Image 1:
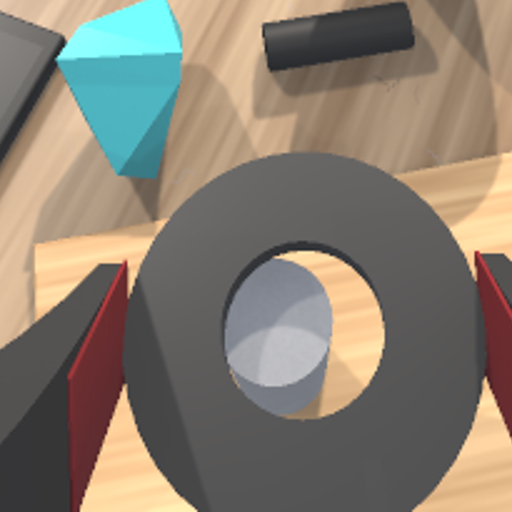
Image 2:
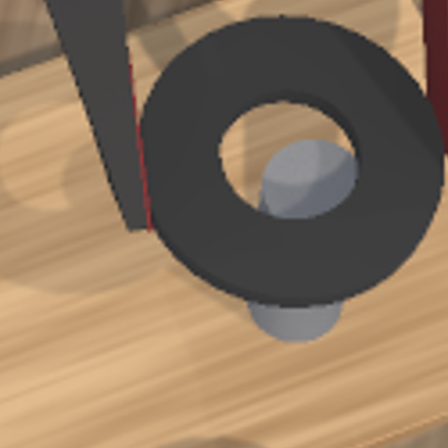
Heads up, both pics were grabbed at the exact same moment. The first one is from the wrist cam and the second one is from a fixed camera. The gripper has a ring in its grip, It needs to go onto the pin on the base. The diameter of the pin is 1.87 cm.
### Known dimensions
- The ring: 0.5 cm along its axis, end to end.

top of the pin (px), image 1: (274, 320)

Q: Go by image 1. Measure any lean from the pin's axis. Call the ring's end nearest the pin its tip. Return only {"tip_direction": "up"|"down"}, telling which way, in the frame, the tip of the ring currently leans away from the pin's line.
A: {"tip_direction": "down"}

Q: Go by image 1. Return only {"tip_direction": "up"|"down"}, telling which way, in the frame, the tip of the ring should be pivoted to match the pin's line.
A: {"tip_direction": "up"}
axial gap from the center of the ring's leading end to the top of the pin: 4.6 mm
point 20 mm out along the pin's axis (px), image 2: (324, 131)
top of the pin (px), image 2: (314, 186)
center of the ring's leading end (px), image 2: (287, 165)

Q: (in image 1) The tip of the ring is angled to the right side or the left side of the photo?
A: It is angled to the right side.

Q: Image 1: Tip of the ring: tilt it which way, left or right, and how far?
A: 3.2° to the left
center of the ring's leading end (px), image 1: (304, 333)

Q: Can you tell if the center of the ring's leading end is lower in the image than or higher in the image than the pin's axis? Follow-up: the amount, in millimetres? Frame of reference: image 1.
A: lower, 2.6 mm
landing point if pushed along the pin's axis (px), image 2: (285, 178)
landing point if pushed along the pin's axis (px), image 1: (304, 338)
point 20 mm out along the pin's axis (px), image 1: (270, 294)
